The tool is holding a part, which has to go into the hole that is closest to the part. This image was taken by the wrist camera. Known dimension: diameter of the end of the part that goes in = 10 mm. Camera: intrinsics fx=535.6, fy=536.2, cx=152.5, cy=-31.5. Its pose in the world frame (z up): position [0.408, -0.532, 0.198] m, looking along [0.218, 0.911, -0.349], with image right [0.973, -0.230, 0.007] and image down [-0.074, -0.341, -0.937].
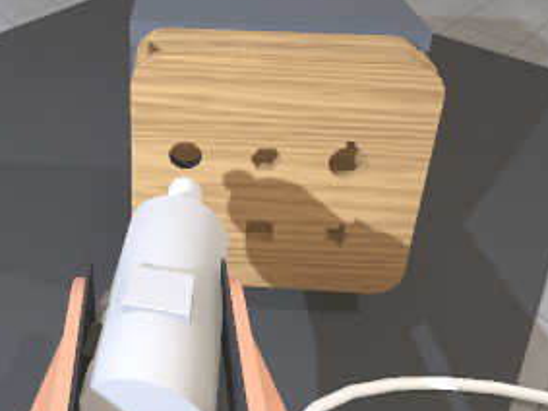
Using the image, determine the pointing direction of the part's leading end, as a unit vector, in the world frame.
[0.41, 0.91, 0.00]
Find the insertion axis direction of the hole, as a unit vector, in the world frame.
[0.29, 0.96, 0.00]
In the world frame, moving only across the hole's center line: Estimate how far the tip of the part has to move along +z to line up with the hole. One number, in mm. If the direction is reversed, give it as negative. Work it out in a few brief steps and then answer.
Move right ≈ -0.2 mm, along [0.96, -0.29, 0.02]
Move to the far side ≈ 5.4 mm, along [0.02, -0.01, -1.00]
z: -0.2 × 0.02 + 5.4 × -1.0 = -5.4 mm
Answer: -5.4
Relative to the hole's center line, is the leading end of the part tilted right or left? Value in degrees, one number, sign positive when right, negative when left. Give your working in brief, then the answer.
Leading end at [185, 190]
50 mm back along its center line: [156, 355]
If it were straight, that would be at [184, 359]
The difference has a component of 28.0 px left
At about 4.58 px/mm, that's 28.0 / 4.58 = 6.1 mm
Its rear end leans asin(6.1 / 50) = 7° that way, so its leading end points right
Answer: +7
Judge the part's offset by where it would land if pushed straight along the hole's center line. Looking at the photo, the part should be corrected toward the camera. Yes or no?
No
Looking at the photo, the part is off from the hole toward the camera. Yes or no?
Yes
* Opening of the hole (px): [185, 155]
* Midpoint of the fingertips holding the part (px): [156, 289]
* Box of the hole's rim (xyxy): [169, 142, 201, 168]
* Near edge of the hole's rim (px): [185, 142]
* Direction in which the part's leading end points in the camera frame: [0.18, -0.34, 0.92]
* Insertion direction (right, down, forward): [0.06, -0.35, 0.94]
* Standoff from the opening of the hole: 22.2 mm
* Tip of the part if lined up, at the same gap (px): [184, 204]
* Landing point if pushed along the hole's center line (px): [186, 142]
